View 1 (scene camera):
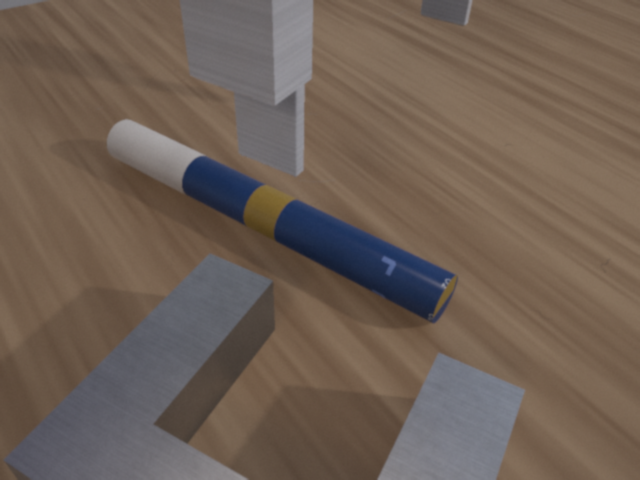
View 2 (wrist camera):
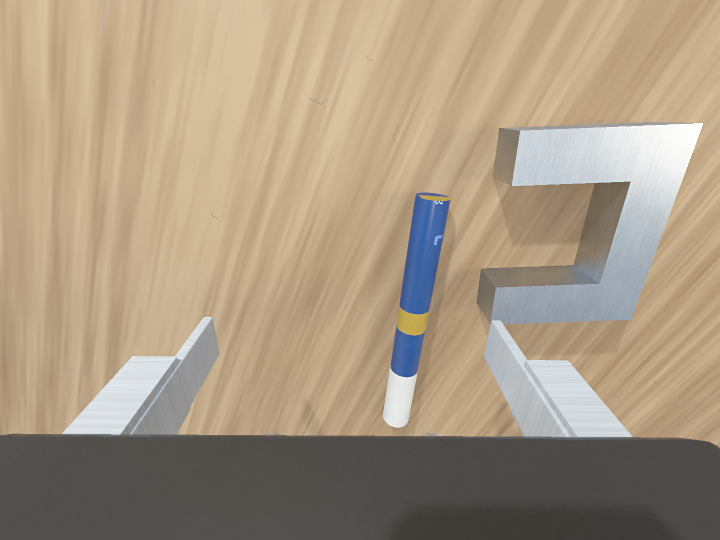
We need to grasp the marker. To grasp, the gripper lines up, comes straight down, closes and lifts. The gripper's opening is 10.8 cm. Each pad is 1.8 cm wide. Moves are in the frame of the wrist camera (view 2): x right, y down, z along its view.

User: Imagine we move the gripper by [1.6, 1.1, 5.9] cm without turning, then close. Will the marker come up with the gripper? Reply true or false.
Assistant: true
